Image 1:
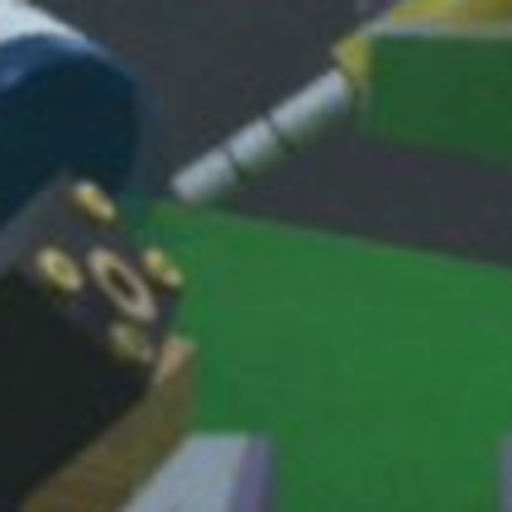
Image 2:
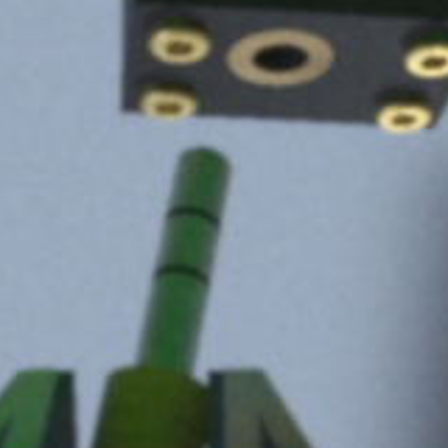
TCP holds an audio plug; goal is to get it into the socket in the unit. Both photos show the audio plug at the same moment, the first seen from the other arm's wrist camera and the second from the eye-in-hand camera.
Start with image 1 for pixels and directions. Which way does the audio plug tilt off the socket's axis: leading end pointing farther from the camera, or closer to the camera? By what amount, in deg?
closer, 12 degrees

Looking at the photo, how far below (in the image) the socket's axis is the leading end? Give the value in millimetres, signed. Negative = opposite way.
-3

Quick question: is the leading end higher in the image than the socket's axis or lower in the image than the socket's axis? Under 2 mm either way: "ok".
higher

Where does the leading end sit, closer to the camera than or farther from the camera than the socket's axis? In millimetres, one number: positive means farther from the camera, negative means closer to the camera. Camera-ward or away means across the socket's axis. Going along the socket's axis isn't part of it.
8

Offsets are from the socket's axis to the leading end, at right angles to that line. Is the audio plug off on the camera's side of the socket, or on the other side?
the other side

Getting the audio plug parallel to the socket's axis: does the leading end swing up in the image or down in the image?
down

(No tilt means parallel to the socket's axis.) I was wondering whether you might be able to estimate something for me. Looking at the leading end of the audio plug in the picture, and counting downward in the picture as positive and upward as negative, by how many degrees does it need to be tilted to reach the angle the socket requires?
+7°

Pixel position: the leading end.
(181, 200)

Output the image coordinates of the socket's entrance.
(121, 284)

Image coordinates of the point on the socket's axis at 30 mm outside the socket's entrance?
(276, 149)

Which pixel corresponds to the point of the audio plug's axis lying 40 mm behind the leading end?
(413, 44)

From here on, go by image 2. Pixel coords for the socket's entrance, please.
(280, 58)

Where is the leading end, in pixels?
(205, 158)

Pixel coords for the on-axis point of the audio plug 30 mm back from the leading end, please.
(159, 391)

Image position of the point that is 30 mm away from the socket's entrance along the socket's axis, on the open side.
(287, 301)

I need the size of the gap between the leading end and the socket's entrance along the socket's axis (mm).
12 mm

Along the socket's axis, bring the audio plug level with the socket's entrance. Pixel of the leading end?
(205, 63)

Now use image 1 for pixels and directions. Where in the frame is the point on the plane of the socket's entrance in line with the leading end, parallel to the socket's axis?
(120, 253)
